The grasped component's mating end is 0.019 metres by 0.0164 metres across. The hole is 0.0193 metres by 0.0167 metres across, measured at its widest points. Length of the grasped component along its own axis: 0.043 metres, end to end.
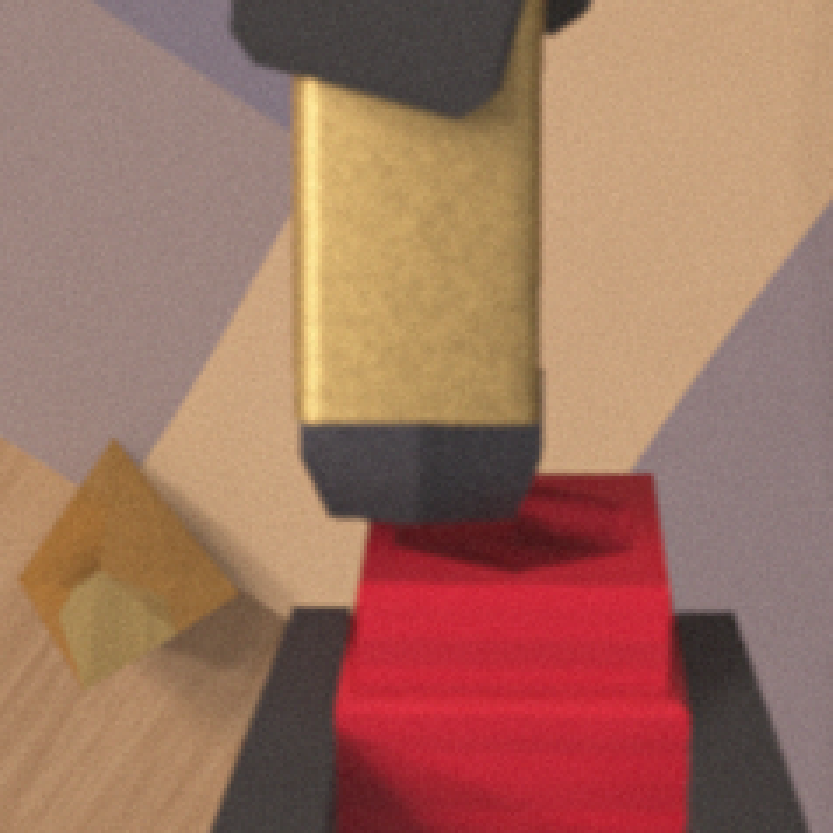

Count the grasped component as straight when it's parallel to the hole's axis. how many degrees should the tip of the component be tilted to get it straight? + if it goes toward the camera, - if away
-14.6°
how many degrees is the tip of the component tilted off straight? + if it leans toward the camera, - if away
+14.6°
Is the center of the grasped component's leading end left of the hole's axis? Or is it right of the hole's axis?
left
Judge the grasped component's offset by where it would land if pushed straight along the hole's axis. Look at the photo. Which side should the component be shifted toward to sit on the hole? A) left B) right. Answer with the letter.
B
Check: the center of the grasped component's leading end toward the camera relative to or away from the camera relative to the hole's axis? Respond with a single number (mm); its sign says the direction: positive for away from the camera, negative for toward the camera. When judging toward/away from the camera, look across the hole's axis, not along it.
-3.5
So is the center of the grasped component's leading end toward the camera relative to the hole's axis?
yes
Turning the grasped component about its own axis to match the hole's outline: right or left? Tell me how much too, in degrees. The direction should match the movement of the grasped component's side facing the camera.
right, 0.5 degrees
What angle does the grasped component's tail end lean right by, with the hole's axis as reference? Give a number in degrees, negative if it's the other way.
0.0
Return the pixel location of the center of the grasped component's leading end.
[424, 514]
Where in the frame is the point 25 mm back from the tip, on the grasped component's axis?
[425, 148]
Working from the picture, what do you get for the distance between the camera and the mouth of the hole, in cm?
18.1 cm
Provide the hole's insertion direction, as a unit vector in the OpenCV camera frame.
[-0.02, 0.92, 0.38]
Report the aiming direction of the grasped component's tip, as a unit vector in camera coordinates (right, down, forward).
[-0.01, 0.99, 0.14]
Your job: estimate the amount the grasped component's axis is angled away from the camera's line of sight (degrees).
84.9 degrees
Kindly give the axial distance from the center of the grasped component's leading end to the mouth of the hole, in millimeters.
2.0 mm
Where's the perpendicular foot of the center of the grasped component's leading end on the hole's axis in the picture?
[515, 498]
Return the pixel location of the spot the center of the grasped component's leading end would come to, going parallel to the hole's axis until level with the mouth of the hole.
[424, 541]
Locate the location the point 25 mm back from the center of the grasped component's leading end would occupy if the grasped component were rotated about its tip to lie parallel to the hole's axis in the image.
[423, 155]
